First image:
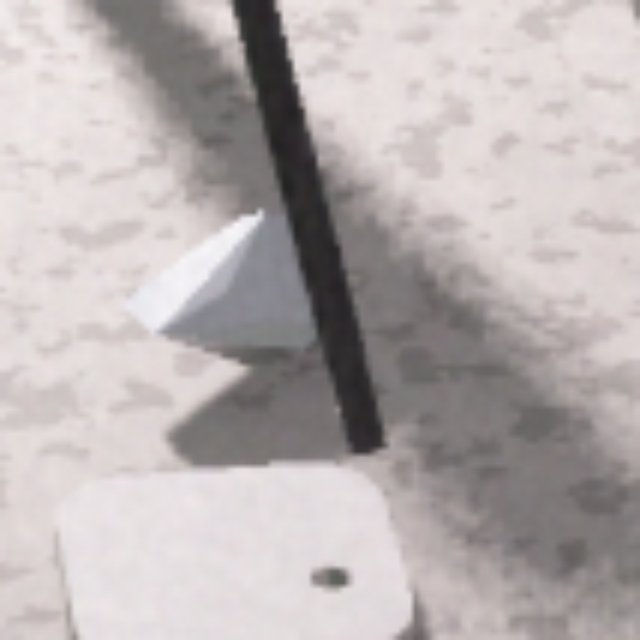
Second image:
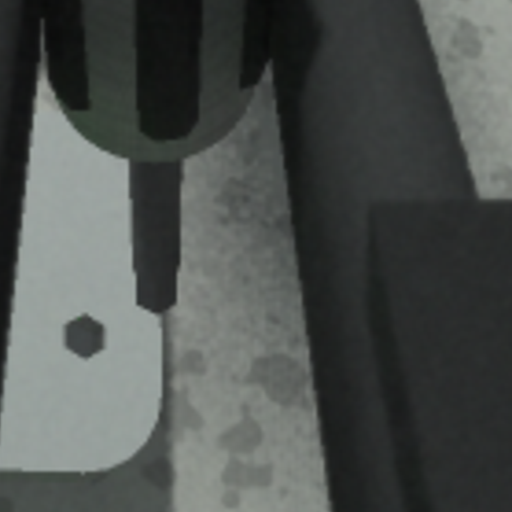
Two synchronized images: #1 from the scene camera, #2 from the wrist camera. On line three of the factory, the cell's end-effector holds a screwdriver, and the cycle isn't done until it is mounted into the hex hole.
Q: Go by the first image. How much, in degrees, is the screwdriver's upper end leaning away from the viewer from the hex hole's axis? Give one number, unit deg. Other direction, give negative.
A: 1
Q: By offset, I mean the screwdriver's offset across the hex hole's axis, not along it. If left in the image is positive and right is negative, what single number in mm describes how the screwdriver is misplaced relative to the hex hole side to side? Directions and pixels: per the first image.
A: -3.6 mm
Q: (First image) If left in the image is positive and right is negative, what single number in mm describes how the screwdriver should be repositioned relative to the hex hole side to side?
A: +3.6 mm
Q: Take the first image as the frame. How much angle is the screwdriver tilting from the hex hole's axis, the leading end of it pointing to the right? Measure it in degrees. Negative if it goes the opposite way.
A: 13
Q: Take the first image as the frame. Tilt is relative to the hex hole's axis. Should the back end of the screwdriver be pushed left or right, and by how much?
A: Right, 13°
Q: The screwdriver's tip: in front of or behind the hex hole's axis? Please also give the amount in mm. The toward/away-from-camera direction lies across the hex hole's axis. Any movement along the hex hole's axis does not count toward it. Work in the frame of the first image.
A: 1.7 mm behind
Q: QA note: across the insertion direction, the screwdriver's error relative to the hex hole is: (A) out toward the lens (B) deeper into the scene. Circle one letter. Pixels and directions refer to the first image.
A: B
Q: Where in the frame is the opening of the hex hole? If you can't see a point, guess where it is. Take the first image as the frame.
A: [330, 578]
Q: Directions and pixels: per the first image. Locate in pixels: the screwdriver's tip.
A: [368, 446]
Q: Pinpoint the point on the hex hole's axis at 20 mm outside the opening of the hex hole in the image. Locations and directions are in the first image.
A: [331, 400]
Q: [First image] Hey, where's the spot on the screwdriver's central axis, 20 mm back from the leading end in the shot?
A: [321, 266]
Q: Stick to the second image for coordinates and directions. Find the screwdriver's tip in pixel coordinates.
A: [156, 294]
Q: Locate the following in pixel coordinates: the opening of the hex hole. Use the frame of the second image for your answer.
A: [85, 336]
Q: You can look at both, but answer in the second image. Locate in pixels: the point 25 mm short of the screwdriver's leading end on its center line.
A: [155, 212]
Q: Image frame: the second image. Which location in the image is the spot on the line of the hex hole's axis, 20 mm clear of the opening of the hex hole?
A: [129, 290]
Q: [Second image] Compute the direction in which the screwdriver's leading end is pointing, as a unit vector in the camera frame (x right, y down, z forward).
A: [0.01, 0.37, 0.93]
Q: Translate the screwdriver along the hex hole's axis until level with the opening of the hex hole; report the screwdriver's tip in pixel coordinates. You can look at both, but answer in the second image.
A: [124, 325]
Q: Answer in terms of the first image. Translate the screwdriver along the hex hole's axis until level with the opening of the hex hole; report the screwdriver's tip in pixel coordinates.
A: [367, 568]
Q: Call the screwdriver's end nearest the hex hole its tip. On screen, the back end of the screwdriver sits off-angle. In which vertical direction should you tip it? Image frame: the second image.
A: Down
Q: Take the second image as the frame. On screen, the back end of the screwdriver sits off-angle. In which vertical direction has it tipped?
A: Up
